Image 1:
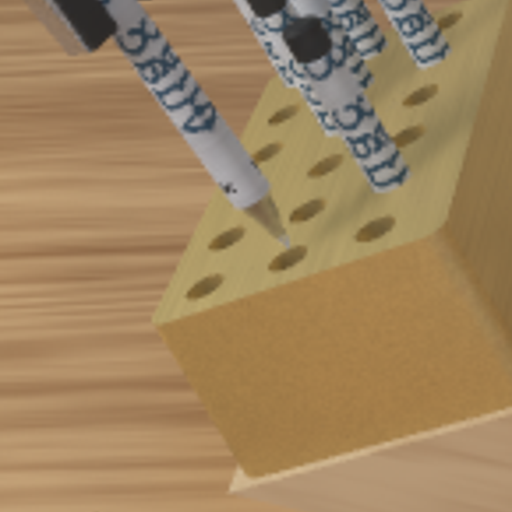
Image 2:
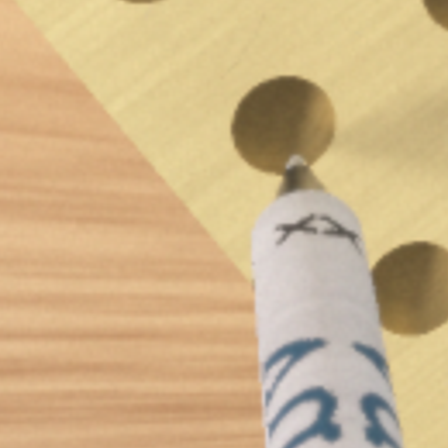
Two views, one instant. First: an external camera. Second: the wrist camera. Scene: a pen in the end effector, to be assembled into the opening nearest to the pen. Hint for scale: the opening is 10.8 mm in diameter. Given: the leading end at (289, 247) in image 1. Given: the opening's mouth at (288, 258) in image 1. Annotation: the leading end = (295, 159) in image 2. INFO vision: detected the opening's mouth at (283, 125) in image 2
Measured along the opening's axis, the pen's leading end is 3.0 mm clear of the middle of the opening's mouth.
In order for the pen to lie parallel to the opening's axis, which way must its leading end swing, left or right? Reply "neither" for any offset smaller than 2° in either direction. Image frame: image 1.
Left

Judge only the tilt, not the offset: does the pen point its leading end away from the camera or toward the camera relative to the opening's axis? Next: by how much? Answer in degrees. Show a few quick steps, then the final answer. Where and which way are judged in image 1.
If it were straight, the pen would be seen about 69° from end-on
It's seen about 66° from end-on
Its rear end leans 69 - 66 = 3° toward the camera, so its leading end points away from the camera
=> 3° away

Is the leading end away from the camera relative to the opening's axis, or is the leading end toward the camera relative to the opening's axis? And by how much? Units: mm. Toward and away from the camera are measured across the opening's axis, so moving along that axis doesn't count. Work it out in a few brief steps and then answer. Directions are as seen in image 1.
Image 1: leading end at (289, 247), opening at (288, 258)
Image 2: leading end at (295, 159), opening at (283, 125)
Let g be the gap along the axis, d the offset away from image 1's camera, and s the offset to the right in image 1
s ≈ 1.7 mm
In image 1 it looks 2.2 mm out along the axis: 0.93 g + 0.37 d = 2.2
In image 2 it looks 3.4 mm out along the axis: 0.46 g - 0.63 d + 0.63 s = 3.4
Solving: g = 3.0 mm, d = -1.5 mm
=> 1.5 mm toward

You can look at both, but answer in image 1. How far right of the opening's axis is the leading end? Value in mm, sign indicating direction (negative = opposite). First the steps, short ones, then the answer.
Leading end at (289, 247), opening at (288, 258)
Gap along the axis ≈ 3.0 mm
Pushed straight in, it lands at (295, 257)
Its miss has a component of 7.1 px right
Scale that way ≈ 4.11 px/mm
Offset = 7.1 / 4.11 = 1.7 mm
=> 1.7
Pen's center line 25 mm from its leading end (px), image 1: (231, 167)
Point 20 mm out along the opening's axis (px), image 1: (247, 190)
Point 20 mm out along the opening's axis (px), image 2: (316, 224)
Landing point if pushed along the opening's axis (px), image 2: (291, 145)
